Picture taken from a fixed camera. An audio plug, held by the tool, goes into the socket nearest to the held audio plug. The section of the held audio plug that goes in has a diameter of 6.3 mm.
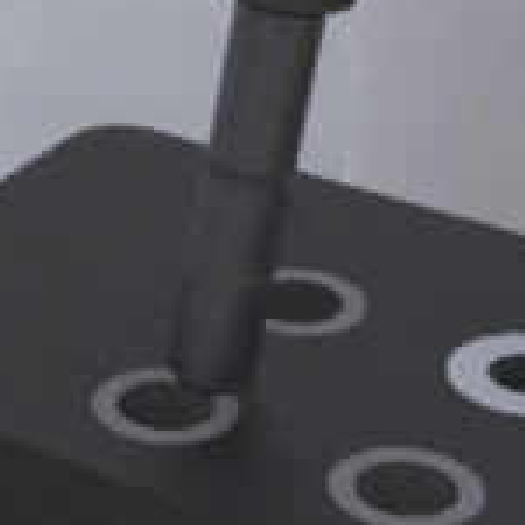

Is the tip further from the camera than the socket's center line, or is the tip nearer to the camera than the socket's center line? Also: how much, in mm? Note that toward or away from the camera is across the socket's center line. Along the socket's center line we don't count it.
Further, 2.7 mm
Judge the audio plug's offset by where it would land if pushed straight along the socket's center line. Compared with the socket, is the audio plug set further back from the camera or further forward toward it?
Further back
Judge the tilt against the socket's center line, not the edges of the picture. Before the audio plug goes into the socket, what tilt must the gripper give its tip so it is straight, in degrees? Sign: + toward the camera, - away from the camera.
-6°
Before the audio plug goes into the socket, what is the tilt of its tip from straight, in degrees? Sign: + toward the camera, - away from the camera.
+6°
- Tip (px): x=208, y=382
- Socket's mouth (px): x=166, y=405
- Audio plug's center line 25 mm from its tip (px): x=271, y=57
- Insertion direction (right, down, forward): [0.03, 0.90, 0.42]
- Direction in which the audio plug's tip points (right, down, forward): [-0.12, 0.93, 0.35]
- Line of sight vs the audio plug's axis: 66°
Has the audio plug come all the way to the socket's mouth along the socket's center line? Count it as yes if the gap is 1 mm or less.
Yes
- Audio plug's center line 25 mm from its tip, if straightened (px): x=221, y=65
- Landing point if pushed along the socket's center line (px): x=208, y=388
